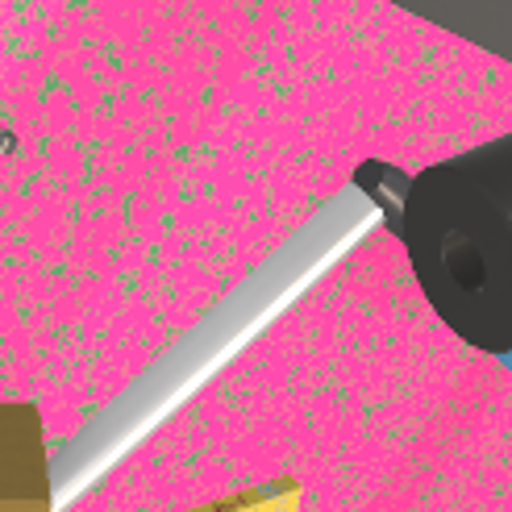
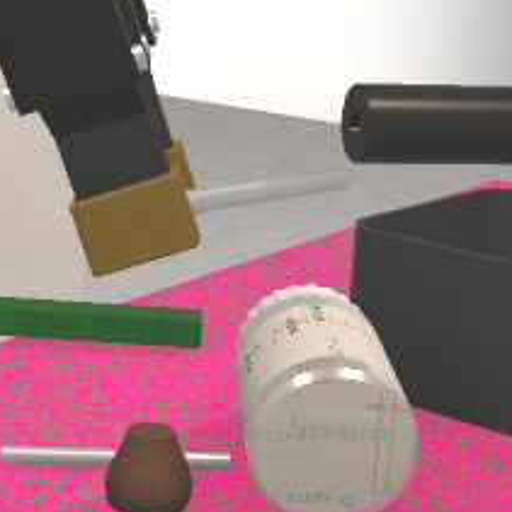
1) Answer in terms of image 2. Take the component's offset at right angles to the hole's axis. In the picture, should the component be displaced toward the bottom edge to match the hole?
No
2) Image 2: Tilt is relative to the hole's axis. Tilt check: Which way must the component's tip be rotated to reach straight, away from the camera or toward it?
The tip must be rotated 25.4° toward the camera.
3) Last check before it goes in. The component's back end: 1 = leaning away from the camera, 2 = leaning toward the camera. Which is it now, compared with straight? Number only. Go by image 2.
2
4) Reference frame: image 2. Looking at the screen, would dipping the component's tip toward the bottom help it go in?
Yes
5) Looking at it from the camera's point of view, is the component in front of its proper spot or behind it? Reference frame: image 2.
behind
